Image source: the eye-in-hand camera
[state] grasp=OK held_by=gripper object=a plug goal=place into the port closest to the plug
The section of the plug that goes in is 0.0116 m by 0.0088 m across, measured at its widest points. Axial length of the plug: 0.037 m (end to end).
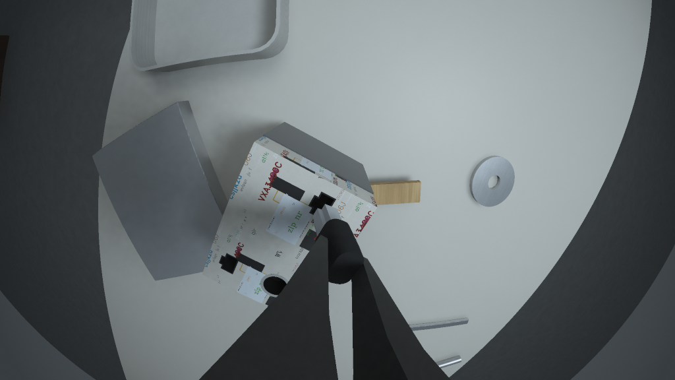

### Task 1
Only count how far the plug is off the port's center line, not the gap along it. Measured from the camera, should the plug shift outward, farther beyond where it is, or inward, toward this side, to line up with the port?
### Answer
Inward
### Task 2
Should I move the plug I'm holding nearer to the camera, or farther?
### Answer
I should move it nearer.
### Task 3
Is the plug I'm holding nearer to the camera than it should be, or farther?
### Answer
It's farther than it should be.
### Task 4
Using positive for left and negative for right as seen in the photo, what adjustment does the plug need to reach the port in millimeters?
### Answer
+1.6 mm
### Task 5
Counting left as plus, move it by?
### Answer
1.6 mm
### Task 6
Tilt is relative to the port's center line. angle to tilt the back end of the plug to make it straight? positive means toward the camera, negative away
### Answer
+7°
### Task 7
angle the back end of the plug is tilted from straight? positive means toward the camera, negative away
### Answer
-7°
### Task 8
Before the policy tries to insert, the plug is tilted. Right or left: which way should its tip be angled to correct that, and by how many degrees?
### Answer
Right, 14 degrees
